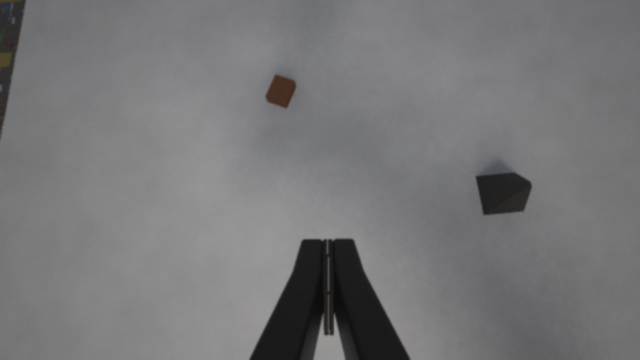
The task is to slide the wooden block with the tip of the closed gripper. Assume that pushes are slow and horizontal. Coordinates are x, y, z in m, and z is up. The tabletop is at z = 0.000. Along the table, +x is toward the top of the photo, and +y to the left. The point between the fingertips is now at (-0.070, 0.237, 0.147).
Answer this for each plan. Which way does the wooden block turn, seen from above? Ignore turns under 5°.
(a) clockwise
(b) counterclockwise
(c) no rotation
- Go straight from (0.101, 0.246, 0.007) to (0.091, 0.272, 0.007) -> b
